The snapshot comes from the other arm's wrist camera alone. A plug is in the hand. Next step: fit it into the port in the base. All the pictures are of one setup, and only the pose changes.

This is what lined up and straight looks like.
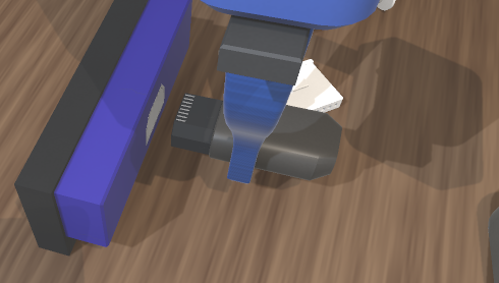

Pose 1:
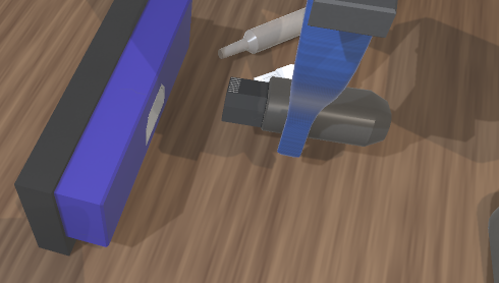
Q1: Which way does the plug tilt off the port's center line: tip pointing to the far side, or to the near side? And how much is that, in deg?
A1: Near side, 3°
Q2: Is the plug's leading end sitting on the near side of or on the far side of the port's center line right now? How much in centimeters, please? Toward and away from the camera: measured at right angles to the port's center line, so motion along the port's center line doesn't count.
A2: Far side, 0.89 cm

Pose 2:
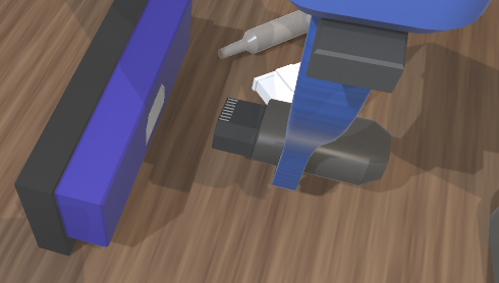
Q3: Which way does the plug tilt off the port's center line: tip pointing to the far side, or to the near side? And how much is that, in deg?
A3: Far side, 2°
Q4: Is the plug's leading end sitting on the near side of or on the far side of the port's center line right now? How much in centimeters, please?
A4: Near side, 0.08 cm
